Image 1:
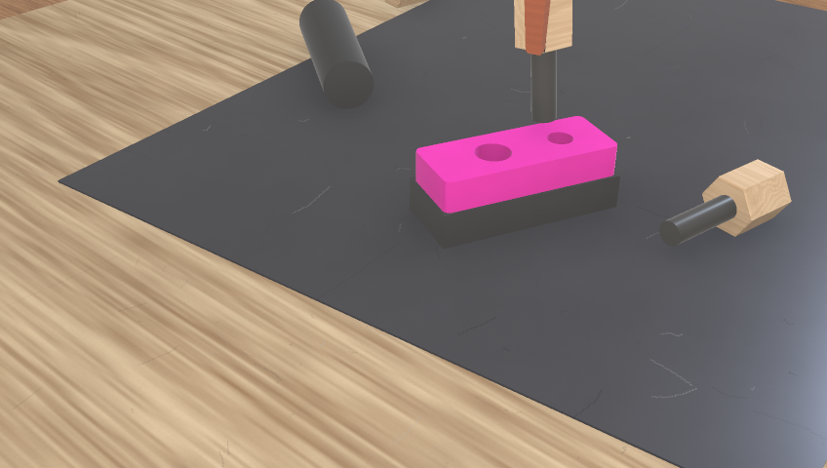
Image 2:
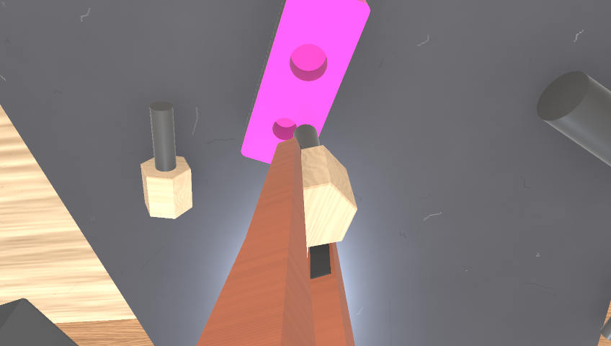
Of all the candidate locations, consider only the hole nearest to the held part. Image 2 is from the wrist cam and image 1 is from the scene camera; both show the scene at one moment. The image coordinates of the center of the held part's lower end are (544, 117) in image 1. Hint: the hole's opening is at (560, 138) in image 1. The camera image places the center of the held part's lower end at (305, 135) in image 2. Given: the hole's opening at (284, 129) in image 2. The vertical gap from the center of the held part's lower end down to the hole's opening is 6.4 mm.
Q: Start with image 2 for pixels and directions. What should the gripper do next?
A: Swing the held part's back end 3 degrees to the left and 3 degrees away from the viewer, pivoting on its tip. Move the held part 9.5 mm to the left and 0.9 mm away from the viewer. Then push it straight in.
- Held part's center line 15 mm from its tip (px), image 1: (543, 85)
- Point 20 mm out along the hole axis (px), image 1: (564, 95)
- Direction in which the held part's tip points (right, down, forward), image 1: [0.07, 0.85, 0.53]
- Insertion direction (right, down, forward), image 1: [-0.01, 0.84, 0.54]
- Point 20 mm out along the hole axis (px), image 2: (282, 151)
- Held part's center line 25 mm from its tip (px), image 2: (309, 162)
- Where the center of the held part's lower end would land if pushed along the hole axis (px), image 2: (305, 128)
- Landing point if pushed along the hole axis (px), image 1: (542, 130)
